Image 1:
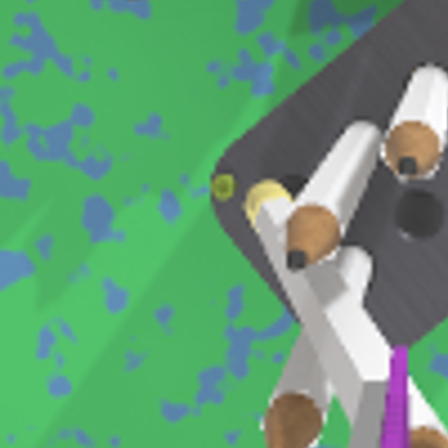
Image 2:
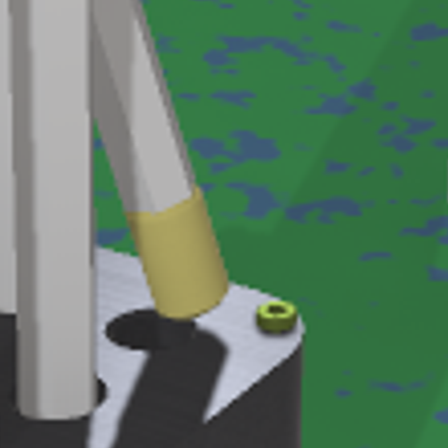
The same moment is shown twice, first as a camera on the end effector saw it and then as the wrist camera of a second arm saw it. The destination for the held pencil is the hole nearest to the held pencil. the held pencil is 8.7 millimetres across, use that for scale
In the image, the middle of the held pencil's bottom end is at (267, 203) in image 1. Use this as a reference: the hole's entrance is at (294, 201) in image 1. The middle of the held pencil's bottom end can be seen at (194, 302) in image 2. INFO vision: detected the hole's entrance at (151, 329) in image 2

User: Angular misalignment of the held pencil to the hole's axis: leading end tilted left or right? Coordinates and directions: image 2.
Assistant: Right
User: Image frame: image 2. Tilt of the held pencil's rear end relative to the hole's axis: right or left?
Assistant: Left
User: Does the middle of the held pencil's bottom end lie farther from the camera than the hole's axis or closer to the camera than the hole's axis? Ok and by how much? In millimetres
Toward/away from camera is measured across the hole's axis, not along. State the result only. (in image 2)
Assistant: Farther, 1.3 mm
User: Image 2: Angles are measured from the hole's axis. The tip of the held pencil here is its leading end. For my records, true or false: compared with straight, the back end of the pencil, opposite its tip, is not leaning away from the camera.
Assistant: True
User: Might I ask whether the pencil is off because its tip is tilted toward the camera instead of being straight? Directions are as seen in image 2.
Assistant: No
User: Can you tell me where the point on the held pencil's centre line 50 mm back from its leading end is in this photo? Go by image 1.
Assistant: (305, 268)
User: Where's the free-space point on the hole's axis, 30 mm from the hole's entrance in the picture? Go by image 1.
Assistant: (271, 233)
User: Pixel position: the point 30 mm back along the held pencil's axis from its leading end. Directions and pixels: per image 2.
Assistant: (121, 72)
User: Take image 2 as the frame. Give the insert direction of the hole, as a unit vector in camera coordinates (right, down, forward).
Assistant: [-0.06, 0.94, 0.32]
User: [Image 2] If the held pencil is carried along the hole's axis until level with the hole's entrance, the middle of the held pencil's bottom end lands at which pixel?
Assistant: (194, 322)
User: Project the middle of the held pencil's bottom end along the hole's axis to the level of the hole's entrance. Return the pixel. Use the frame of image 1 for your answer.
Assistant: (269, 200)
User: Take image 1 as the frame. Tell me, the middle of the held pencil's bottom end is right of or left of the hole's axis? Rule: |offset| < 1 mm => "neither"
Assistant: Left
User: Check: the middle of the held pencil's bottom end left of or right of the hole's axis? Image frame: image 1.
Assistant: Left
